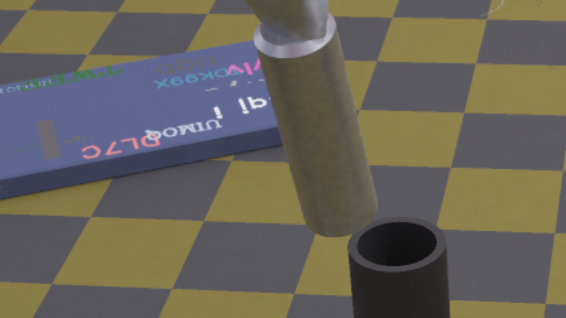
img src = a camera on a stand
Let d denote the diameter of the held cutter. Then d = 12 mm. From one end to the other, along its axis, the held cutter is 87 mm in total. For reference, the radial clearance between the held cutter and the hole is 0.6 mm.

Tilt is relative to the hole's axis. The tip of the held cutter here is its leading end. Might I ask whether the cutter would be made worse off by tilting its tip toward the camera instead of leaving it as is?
No
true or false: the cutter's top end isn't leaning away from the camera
true
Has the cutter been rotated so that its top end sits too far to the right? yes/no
no
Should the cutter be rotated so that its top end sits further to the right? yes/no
yes
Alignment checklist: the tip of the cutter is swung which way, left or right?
right
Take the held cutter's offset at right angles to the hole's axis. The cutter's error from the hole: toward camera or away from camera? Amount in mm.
Toward camera, 3.2 mm.
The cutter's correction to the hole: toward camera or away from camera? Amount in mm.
Away from camera, 3.2 mm.
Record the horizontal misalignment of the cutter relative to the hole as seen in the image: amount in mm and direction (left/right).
8.5 mm left
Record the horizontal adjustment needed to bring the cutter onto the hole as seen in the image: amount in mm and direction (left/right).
8.5 mm right
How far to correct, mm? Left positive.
-8.5 mm
